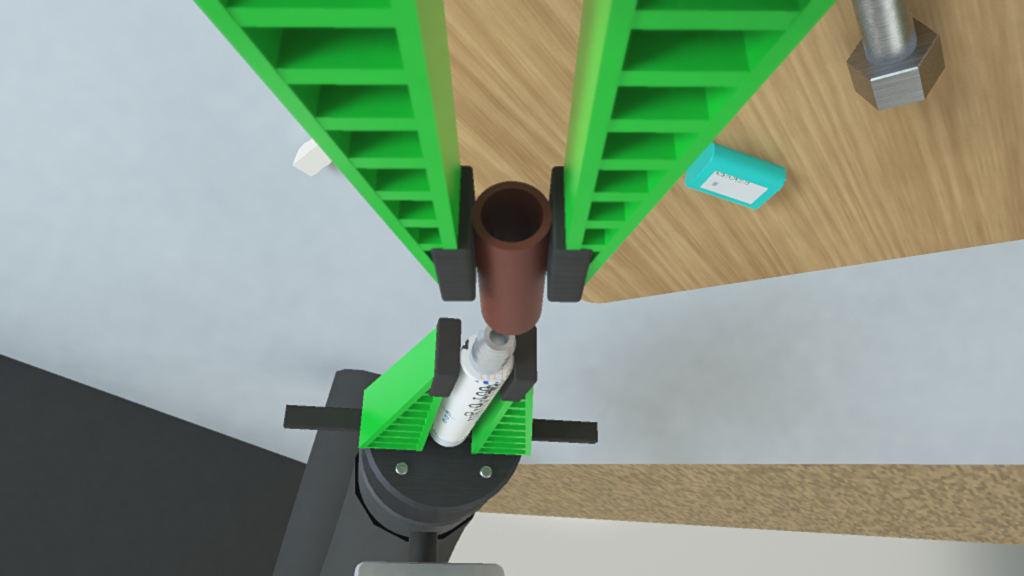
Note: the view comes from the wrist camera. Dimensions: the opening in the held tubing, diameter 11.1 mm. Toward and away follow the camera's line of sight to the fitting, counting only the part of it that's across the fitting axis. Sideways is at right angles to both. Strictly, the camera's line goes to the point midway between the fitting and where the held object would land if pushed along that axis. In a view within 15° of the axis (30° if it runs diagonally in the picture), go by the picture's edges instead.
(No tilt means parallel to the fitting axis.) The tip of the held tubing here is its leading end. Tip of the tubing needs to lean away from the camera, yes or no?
No
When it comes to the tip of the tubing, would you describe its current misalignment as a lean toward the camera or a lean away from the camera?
Away
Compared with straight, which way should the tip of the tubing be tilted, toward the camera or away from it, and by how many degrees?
Toward the camera, 5°
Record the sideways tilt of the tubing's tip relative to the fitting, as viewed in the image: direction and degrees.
Right, 10°
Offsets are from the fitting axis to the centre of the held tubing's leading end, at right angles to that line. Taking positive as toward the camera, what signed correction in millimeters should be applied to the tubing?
-1 mm
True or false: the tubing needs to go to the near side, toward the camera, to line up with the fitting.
False
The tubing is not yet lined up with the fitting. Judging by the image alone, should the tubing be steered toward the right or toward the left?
Toward the right
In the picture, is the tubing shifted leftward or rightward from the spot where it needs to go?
It's shifted leftward.
